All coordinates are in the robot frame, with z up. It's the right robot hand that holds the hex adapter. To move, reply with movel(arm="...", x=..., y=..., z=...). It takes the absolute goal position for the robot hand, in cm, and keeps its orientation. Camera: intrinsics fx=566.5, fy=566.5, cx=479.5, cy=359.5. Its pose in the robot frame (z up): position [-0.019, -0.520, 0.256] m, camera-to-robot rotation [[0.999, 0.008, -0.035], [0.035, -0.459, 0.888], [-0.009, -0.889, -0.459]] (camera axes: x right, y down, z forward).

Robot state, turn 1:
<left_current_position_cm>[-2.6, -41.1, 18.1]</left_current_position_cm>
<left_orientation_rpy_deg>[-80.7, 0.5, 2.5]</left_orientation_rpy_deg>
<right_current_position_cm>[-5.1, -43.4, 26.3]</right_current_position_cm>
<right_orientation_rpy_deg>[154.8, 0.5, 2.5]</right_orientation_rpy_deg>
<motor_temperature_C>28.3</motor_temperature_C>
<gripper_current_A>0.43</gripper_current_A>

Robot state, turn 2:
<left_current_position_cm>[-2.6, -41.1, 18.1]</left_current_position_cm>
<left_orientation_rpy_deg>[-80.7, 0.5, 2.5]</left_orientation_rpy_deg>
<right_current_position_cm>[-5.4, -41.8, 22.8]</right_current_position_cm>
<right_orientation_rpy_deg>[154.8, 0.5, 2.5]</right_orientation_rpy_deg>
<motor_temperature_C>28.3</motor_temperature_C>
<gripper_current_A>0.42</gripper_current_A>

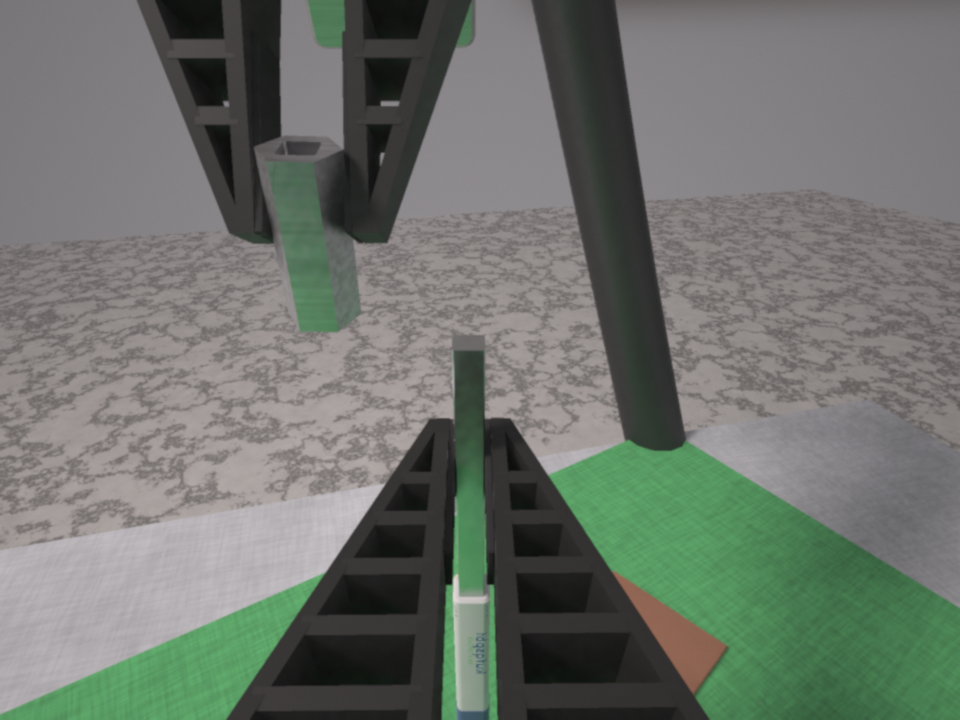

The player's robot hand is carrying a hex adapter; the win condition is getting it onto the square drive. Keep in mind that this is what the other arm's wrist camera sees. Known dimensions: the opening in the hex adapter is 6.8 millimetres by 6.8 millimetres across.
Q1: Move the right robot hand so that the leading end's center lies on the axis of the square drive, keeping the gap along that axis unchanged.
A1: movel(arm="right", x=-2.4, y=-42.7, z=22.7)
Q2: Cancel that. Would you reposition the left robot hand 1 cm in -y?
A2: movel(arm="left", x=-2.6, y=-42.1, z=18.1)
